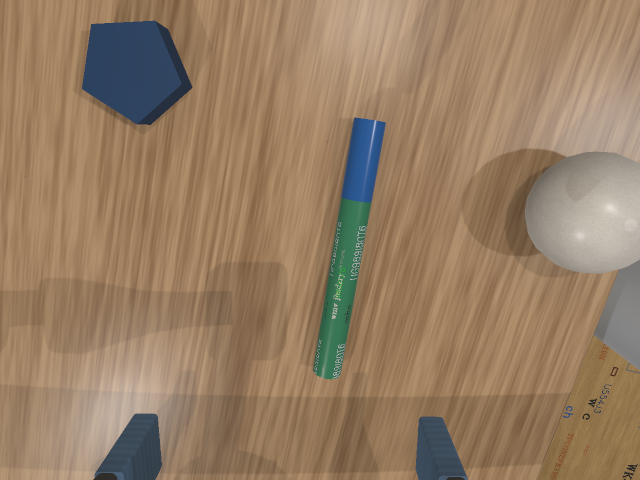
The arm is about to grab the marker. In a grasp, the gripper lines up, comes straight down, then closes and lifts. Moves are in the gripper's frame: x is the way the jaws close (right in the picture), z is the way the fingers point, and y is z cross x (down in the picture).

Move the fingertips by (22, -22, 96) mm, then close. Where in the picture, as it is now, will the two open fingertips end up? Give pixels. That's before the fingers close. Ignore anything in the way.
(267, 276) and (425, 277)

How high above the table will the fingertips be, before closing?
25 mm

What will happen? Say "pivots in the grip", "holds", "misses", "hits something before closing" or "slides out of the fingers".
misses

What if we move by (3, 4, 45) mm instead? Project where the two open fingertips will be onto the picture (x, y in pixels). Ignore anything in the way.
(206, 375) and (401, 376)

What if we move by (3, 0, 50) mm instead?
(210, 361) and (400, 362)

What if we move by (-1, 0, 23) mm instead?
(179, 397) and (400, 400)

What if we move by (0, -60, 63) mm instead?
(203, 212) and (394, 214)

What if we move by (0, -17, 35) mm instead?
(189, 339) and (400, 341)

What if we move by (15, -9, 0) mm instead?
(207, 415) and (467, 418)
